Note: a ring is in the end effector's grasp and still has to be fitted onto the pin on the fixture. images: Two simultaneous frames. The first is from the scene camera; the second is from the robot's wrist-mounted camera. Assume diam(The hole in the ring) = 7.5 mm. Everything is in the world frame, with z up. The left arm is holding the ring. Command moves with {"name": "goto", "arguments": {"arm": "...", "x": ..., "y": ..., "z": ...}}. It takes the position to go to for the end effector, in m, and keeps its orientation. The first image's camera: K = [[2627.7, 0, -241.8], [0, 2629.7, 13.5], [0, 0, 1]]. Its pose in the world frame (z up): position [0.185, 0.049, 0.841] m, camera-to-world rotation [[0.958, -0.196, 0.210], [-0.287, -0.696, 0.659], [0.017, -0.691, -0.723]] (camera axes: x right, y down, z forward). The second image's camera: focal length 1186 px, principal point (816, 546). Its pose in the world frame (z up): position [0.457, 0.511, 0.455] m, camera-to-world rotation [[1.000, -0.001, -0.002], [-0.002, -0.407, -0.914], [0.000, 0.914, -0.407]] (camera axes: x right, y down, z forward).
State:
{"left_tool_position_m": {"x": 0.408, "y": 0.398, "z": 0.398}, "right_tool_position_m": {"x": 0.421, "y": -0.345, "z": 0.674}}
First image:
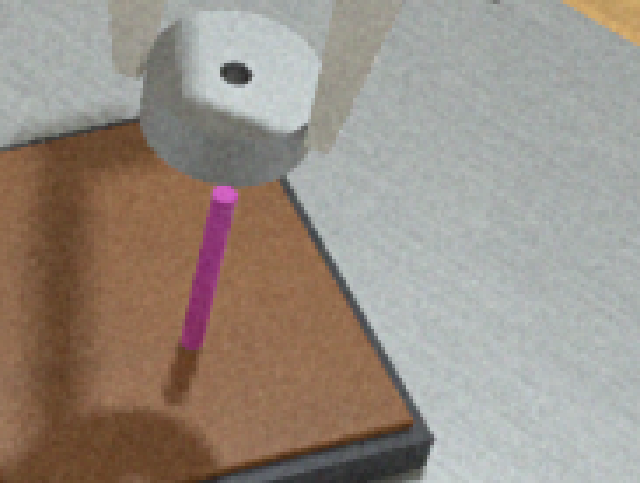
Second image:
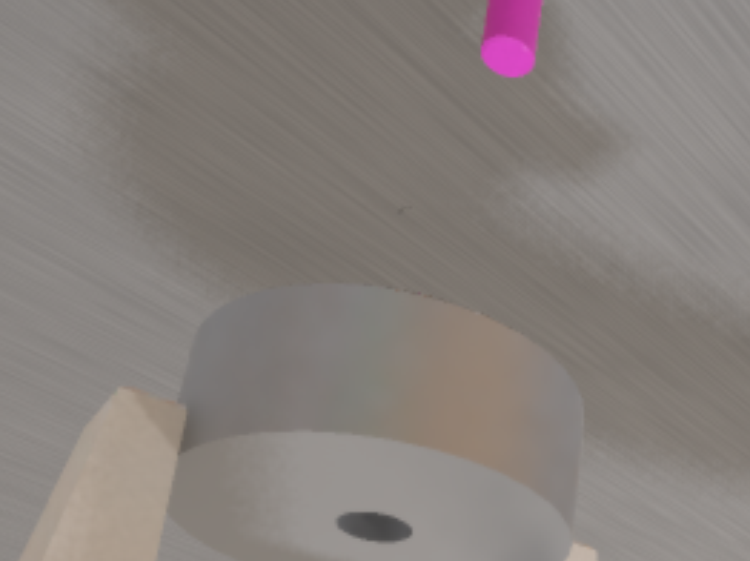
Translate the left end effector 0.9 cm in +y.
{"name": "goto", "arguments": {"arm": "left", "x": 0.408, "y": 0.407, "z": 0.398}}
